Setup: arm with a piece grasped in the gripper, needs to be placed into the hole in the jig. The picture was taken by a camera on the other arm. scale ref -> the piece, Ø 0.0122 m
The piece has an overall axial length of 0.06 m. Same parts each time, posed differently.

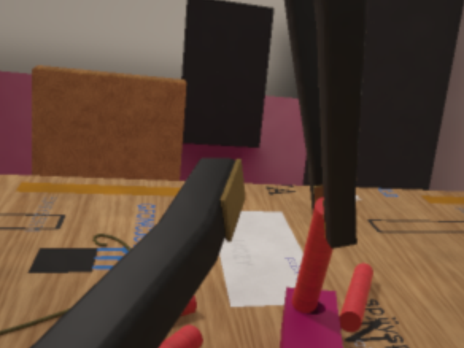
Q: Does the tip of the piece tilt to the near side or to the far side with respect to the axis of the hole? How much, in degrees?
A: Far side, 21 degrees
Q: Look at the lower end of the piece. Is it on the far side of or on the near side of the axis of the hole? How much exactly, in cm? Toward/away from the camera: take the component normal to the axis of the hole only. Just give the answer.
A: Near side, 0.14 cm
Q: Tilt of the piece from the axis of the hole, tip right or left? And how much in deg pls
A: Left, 5 degrees

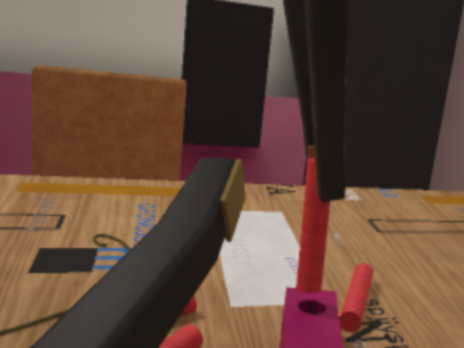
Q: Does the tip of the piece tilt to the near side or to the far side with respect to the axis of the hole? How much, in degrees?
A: Near side, 7 degrees
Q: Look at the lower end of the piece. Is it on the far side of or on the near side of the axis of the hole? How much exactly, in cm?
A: Near side, 0.06 cm
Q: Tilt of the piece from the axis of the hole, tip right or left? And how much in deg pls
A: Right, 2 degrees

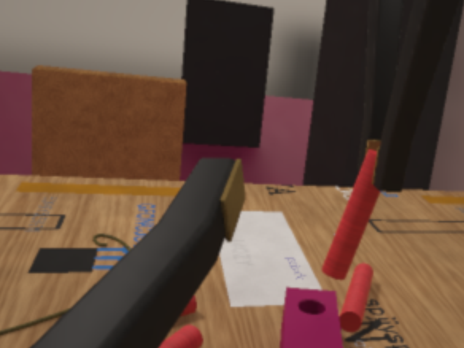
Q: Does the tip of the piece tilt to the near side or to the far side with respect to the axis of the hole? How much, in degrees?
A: Near side, 4 degrees
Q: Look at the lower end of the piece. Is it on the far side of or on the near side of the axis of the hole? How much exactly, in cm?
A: Far side, 0.23 cm
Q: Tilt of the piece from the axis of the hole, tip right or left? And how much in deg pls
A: Left, 13 degrees

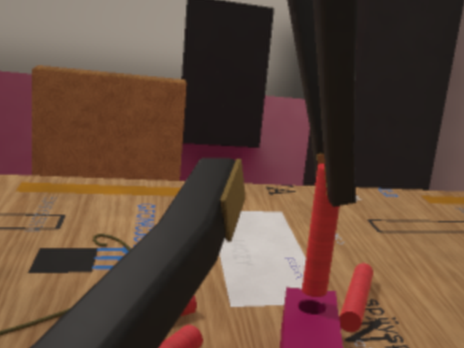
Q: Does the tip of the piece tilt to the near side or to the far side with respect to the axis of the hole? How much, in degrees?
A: 0 degrees
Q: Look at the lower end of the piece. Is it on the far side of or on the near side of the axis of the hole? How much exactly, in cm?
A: 0.00 cm
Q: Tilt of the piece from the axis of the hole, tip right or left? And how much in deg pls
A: 0 degrees

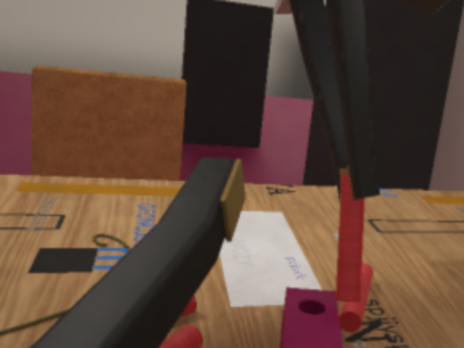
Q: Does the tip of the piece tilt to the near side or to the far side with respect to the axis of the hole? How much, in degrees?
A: Near side, 24 degrees
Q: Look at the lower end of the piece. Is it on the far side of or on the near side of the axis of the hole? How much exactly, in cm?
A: Far side, 0.43 cm
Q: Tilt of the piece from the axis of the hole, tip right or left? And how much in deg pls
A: Right, 6 degrees

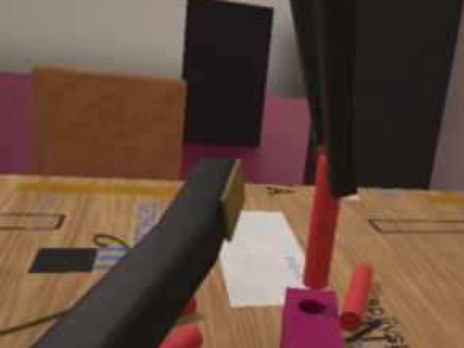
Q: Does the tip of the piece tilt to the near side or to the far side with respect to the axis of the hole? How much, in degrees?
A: 0 degrees
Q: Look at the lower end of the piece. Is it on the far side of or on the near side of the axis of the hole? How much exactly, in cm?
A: Far side, 0.01 cm
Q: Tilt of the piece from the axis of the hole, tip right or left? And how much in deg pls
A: 0 degrees

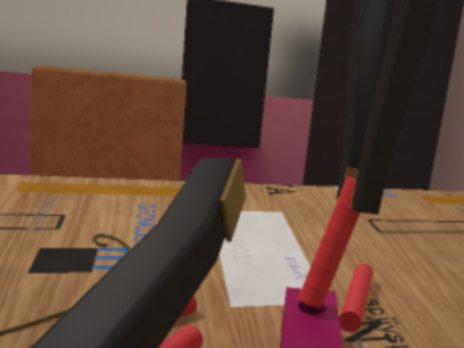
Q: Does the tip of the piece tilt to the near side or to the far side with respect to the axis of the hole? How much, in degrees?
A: Near side, 14 degrees
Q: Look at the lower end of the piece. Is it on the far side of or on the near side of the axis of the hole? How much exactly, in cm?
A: Near side, 0.31 cm
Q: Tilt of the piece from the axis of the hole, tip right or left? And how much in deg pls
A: Left, 14 degrees

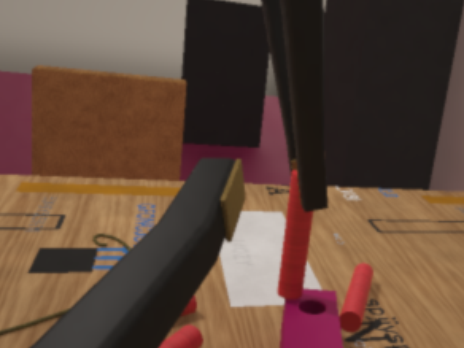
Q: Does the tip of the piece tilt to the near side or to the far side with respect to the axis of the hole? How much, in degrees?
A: 0 degrees
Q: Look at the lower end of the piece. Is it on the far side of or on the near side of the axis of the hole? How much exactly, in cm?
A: Far side, 0.62 cm
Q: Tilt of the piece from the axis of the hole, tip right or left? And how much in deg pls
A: 0 degrees
